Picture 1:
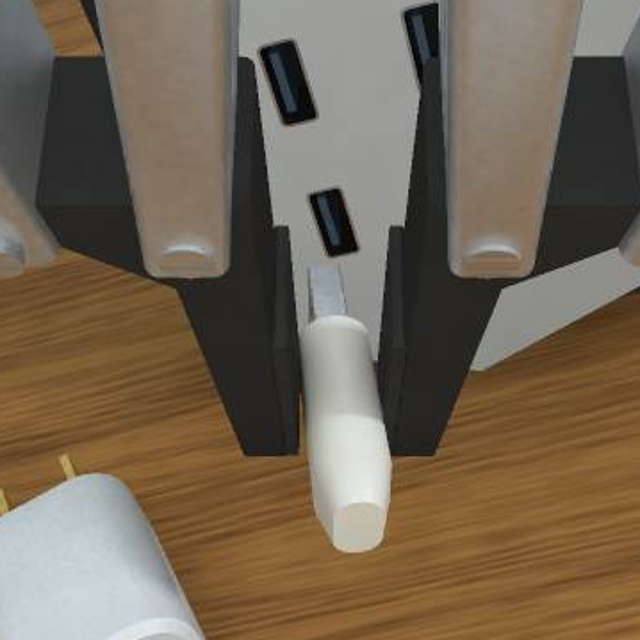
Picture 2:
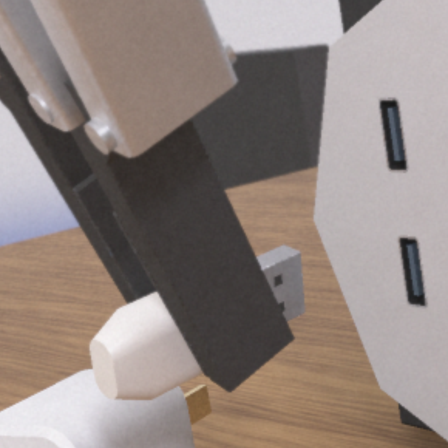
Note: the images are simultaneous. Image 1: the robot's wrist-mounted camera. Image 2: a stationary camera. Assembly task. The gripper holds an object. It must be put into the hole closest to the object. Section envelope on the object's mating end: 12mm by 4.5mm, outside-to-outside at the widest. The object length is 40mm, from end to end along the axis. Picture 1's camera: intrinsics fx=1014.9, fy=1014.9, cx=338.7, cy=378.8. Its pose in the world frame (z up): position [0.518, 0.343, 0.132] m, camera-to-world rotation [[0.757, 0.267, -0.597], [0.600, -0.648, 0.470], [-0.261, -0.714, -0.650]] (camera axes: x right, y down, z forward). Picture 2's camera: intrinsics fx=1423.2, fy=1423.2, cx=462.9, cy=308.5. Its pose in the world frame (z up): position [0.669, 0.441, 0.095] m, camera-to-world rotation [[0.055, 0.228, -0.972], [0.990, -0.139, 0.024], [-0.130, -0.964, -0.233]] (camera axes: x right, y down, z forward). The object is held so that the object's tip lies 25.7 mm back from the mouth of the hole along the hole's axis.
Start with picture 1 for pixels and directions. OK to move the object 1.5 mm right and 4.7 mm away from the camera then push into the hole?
No. Swing the object's rear end 6° left and 5° towards the camera, pivoting on its tip. Twist it 15° counterclockwise, as seen from its rear end. Then make that move, and push it straight in.

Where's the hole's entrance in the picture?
(333, 223)

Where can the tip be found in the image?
(323, 295)

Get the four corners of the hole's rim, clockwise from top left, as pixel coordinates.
(307, 195), (339, 187), (359, 250), (328, 257)

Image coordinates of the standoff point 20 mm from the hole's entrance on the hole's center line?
(333, 297)

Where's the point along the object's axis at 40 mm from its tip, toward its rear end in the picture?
(358, 527)

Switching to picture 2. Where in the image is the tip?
(295, 278)

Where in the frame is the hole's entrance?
(412, 271)

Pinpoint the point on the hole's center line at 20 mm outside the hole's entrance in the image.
(326, 298)

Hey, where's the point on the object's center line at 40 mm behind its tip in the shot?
(104, 369)

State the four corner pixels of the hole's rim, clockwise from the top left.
(399, 237), (417, 238), (426, 306), (408, 303)

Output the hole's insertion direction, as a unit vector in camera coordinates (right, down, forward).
[0.74, -0.25, 0.62]

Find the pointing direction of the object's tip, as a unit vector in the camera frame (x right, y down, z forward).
[0.66, -0.37, 0.65]

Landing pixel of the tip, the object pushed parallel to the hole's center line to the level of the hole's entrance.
(408, 245)

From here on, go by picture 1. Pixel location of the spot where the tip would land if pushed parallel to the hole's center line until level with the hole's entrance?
(324, 198)

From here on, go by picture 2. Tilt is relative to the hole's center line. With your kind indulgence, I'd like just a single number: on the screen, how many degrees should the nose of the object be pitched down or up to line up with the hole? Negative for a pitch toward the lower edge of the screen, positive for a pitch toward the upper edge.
-7°

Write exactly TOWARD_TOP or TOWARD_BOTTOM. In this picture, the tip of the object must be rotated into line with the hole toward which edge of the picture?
TOWARD_BOTTOM
